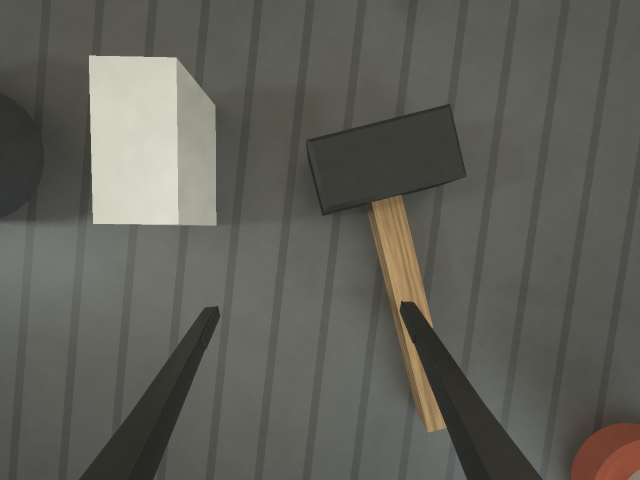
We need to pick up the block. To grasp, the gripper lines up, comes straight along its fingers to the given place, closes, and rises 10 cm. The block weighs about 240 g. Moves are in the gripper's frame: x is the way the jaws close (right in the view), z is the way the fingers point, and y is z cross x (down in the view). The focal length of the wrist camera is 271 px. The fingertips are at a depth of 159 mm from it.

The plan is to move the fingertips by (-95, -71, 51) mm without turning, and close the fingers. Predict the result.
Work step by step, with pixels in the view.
Open fingertips: (70, 171) and (240, 168)
Their height above the table: 42 mm
Way in: clear.
The fingers overlap it by 21 mm from their tips.
Width at the pads: 47 mm
Once gripped, the pads press on it head-on.
Weight: about 240 g
Center of mass: (163, 155)
The pads can hold that.
Answer: It's held firmly, and lifts cleanly.
